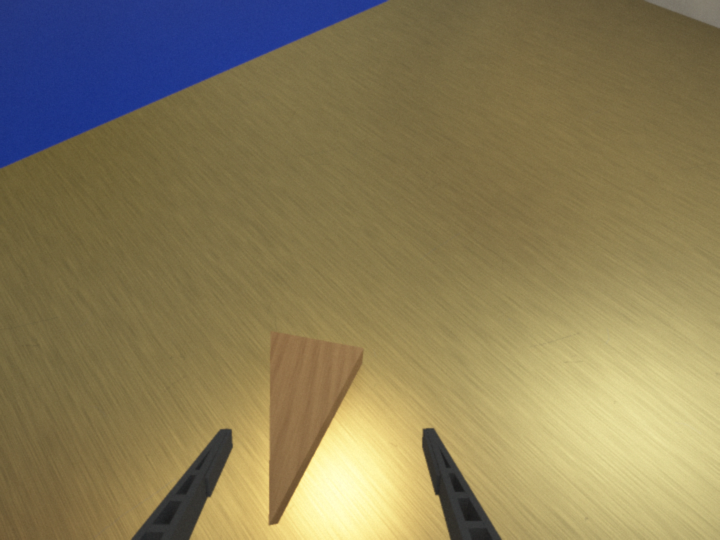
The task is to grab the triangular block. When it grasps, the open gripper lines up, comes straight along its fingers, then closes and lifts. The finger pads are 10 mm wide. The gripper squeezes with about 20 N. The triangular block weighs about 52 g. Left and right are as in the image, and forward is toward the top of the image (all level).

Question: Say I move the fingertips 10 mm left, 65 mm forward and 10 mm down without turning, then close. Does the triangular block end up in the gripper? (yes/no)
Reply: no
